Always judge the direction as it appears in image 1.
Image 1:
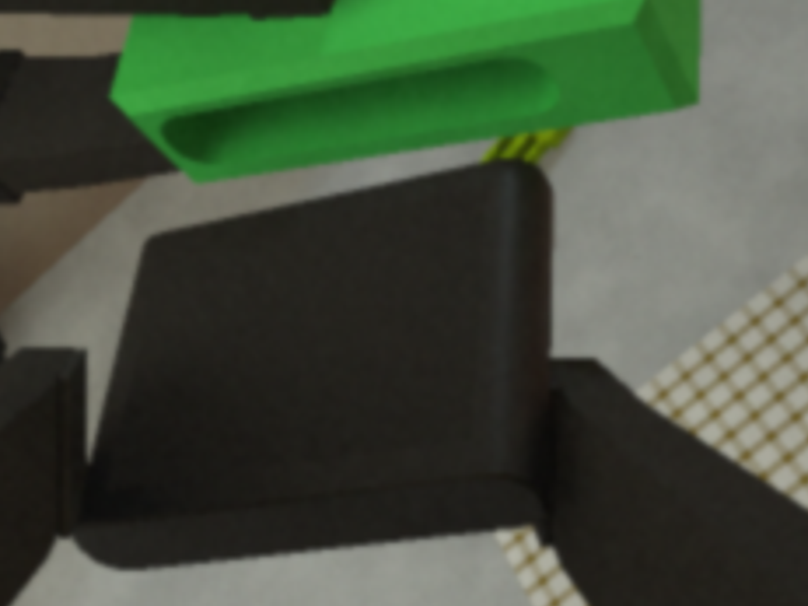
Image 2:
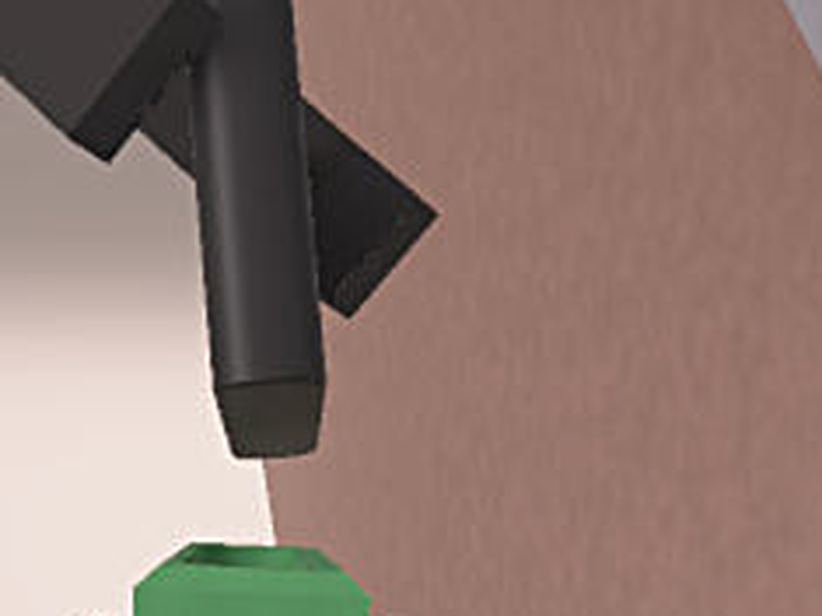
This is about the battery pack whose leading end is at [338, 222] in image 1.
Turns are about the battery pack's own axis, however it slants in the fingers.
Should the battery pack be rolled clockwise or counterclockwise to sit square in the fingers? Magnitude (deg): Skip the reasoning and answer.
clockwise, 26 deg
